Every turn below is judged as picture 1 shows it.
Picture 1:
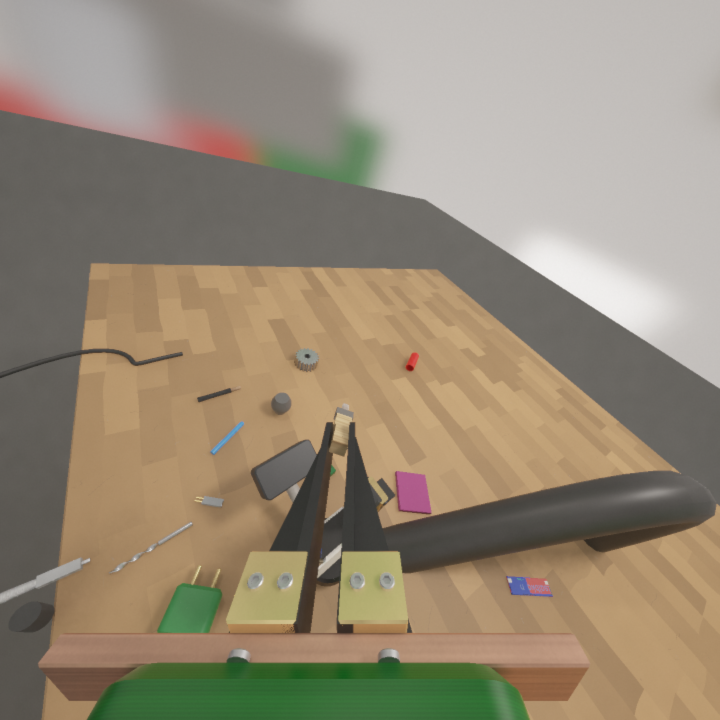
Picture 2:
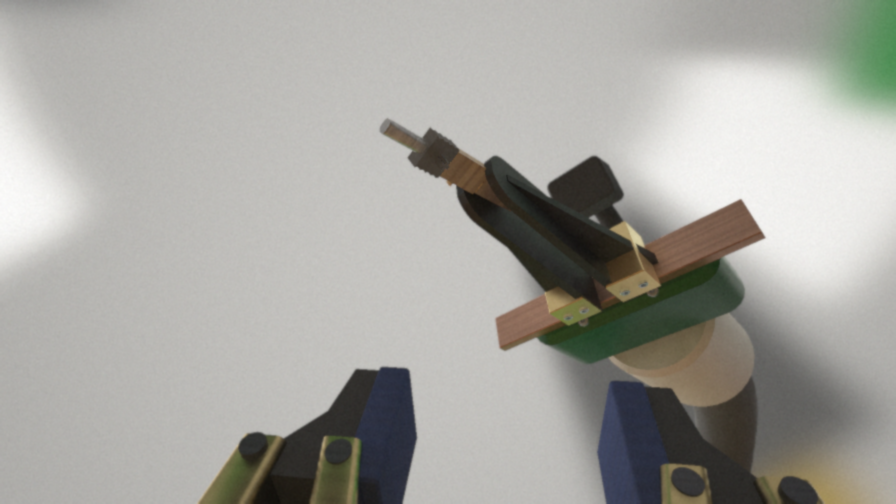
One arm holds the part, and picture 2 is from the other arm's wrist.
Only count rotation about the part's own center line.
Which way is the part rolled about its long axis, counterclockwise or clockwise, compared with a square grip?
clockwise
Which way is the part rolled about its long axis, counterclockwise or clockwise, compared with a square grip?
clockwise
